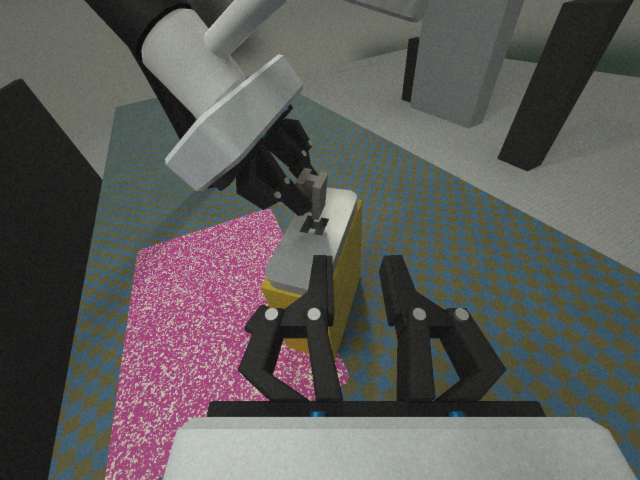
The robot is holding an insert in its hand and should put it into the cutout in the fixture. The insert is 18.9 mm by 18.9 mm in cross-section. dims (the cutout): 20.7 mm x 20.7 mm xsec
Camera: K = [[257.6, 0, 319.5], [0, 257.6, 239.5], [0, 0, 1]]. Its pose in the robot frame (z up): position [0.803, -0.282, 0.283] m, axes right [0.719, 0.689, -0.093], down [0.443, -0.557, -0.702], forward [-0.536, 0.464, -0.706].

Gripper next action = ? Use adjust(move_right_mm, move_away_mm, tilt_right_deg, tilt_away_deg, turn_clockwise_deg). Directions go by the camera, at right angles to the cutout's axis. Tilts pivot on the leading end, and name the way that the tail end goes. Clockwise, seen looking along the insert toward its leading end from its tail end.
adjust(0.4, -1.1, -9, 4, 1)
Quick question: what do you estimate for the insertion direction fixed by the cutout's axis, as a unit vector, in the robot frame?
[-0.03, 0.07, -1.00]
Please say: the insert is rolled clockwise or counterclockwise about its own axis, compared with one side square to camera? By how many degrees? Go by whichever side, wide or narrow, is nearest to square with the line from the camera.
Clockwise, 18°
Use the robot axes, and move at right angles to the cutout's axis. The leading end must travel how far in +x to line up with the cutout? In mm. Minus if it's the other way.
+1.1
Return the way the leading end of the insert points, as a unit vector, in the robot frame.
[-0.18, -0.02, -0.98]
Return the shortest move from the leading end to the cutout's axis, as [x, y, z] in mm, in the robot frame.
[1.1, -0.3, -0.1]
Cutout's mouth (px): [314, 225]
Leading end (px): [311, 209]
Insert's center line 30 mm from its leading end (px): [312, 180]
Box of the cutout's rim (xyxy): [299, 215, 329, 235]
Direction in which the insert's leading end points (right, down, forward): [-0.05, 0.63, 0.78]
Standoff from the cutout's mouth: 17.6 mm
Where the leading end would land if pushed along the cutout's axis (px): [313, 224]
